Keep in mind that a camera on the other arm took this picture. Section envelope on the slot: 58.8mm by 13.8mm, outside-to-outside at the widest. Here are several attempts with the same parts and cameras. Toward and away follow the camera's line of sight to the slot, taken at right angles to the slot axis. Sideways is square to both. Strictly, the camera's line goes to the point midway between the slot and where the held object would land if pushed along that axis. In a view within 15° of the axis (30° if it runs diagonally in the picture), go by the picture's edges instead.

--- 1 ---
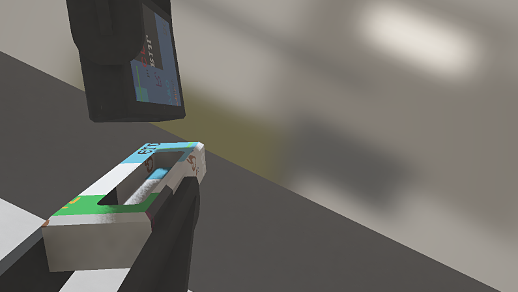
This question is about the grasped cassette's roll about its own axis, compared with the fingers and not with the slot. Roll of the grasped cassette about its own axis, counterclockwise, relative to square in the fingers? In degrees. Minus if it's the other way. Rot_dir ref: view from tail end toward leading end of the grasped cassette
-9
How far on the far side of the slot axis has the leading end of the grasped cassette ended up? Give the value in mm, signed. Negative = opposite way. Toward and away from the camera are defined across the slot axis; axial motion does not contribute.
+2.1
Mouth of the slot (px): [149, 172]

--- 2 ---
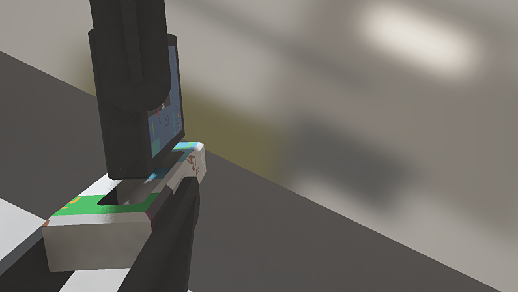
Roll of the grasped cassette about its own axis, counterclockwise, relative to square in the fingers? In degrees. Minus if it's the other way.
-14
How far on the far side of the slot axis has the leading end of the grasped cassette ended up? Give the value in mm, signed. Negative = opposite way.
+4.9
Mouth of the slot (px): [149, 172]

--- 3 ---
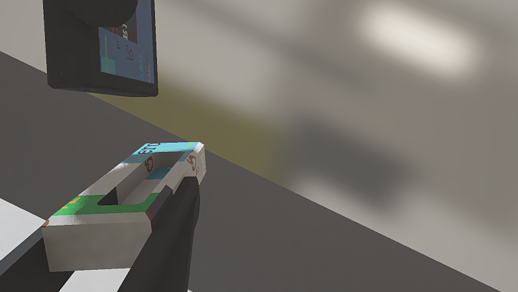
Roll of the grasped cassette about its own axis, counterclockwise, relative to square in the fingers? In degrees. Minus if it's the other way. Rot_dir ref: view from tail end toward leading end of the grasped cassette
-22
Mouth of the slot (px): [149, 172]

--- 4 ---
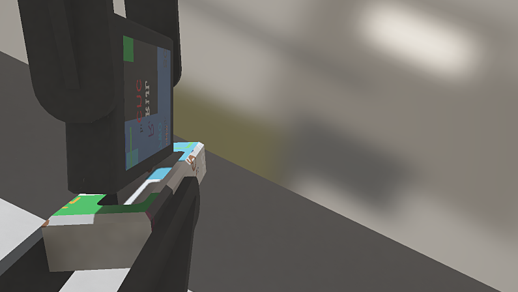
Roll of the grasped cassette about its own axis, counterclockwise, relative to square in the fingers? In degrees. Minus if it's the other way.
0
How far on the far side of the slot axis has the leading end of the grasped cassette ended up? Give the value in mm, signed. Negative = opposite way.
-15.2
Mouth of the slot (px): [149, 172]

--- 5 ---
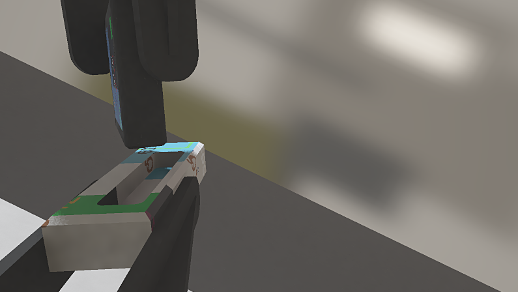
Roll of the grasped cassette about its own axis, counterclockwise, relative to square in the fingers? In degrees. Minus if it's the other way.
-19
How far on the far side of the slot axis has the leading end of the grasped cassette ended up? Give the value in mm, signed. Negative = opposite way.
+7.8
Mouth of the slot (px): [149, 172]

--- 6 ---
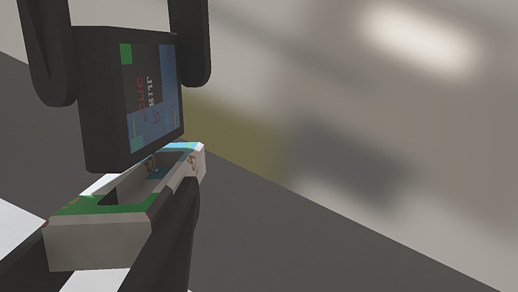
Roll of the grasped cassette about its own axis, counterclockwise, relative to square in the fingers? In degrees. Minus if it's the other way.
+25
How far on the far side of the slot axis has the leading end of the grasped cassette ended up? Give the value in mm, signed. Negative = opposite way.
+9.6
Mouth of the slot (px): [149, 172]

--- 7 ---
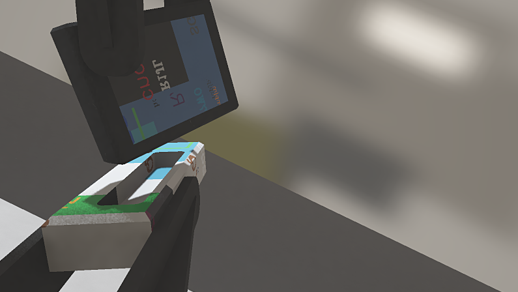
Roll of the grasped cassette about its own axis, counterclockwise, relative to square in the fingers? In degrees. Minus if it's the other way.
-30
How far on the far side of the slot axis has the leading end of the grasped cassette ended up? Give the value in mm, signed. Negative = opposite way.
+5.5
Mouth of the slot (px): [149, 172]

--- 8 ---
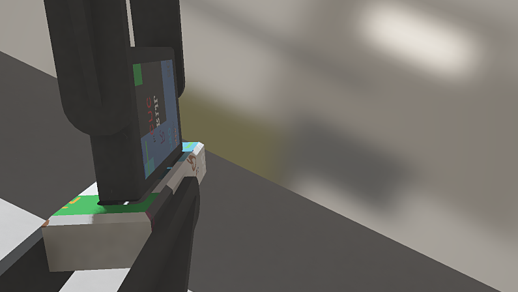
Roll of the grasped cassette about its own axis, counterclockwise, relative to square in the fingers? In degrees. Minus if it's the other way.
0
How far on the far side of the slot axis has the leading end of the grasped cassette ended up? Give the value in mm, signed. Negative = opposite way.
0.0
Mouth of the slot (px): [149, 172]
